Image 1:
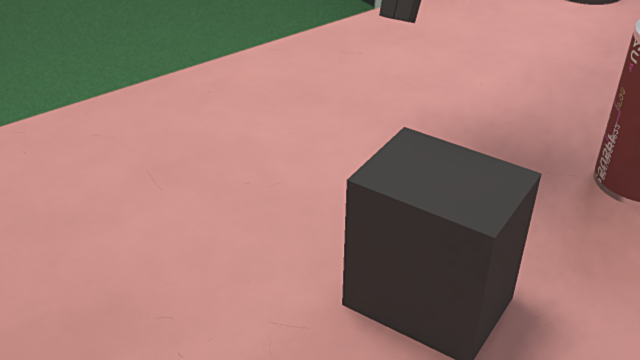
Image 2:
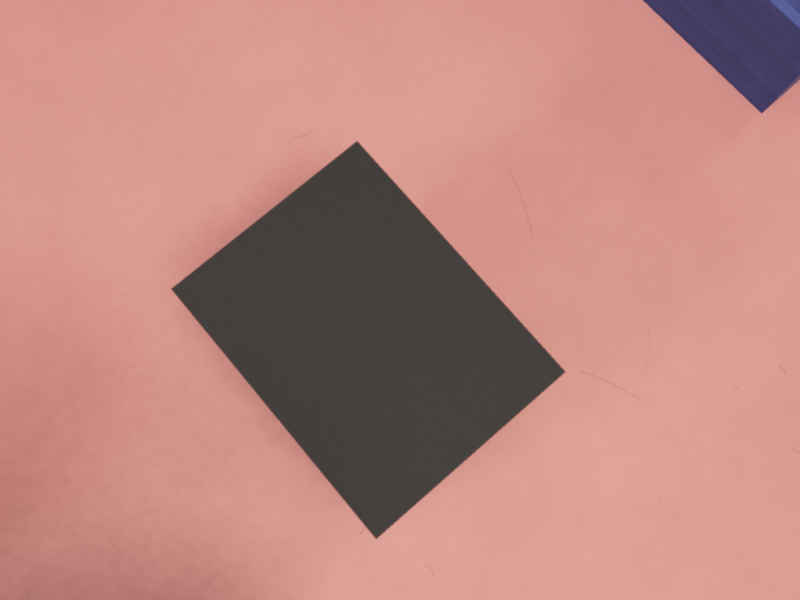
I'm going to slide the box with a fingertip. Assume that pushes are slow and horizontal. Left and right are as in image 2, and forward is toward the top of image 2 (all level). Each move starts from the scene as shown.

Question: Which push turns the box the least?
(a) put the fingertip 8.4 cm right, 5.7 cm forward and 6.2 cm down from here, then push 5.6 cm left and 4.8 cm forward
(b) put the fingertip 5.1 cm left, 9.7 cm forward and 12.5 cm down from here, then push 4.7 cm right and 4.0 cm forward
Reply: (a)

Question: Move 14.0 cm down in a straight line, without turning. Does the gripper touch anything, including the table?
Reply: Yes
